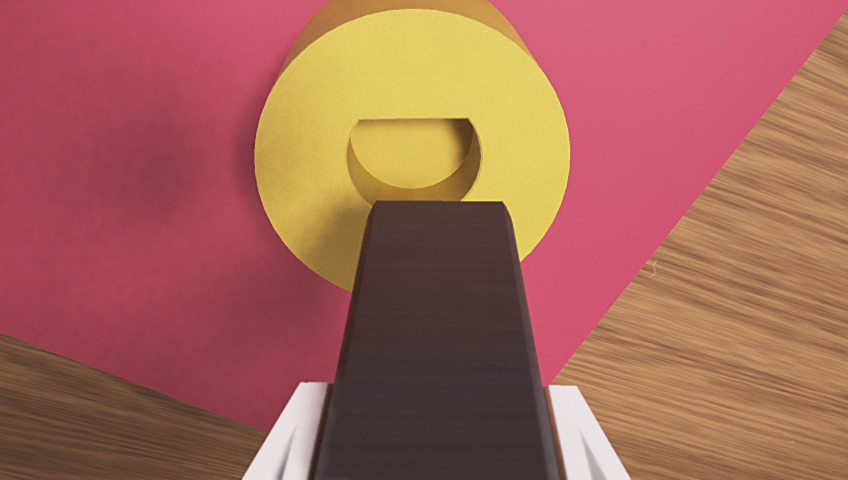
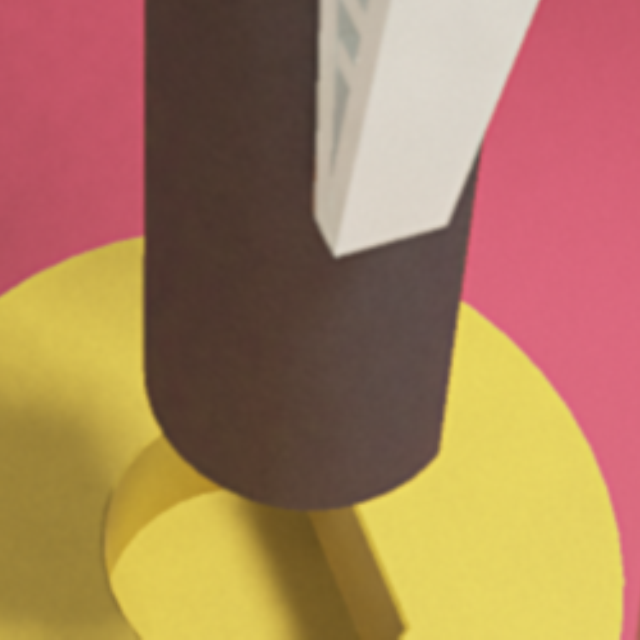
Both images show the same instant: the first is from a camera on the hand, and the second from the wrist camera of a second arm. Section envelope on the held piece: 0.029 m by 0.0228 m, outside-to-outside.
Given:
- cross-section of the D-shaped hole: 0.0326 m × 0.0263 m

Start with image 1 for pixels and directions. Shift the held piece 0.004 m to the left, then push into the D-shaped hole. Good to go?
Not yet. Tilt the held piece's rear end 4 deg to the right, pivoting on its leading end. Then make that move, and slide it straight in.
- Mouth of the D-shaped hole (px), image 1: [413, 159]
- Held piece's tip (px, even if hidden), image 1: [439, 236]
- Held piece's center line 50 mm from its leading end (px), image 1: [437, 408]
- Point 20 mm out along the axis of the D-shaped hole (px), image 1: [416, 194]
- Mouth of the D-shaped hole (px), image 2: [265, 543]
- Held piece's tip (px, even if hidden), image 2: [303, 377]
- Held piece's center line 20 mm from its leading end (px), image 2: [312, 248]
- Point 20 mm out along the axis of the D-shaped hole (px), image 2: [277, 447]
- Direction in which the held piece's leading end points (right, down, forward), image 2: [0.05, 0.66, 0.75]
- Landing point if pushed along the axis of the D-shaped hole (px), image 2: [277, 575]
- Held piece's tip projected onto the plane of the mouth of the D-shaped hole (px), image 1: [429, 159]

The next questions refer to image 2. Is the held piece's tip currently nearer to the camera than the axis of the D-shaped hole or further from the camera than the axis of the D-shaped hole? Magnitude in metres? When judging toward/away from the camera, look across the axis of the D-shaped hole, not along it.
Nearer, 0.003 m
